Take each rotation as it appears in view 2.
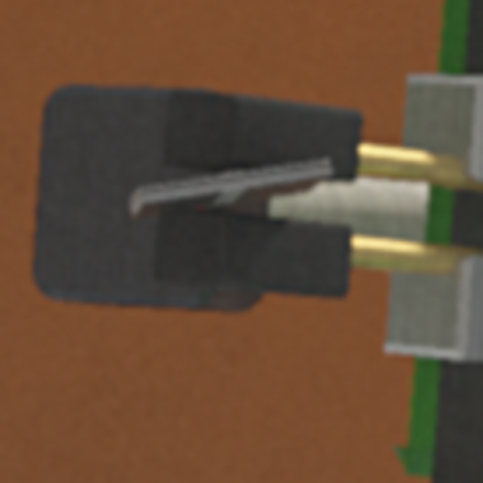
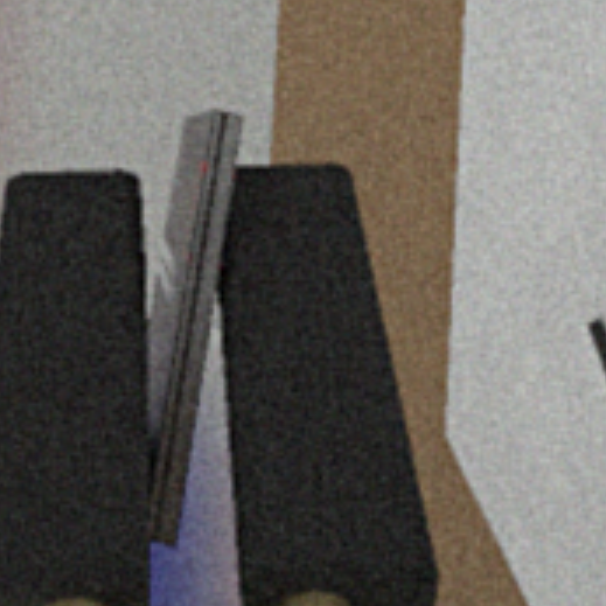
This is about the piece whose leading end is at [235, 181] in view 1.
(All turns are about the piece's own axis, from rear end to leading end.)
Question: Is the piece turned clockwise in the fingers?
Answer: yes
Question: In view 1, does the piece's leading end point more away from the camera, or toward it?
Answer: toward
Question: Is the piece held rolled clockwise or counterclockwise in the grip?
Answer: clockwise
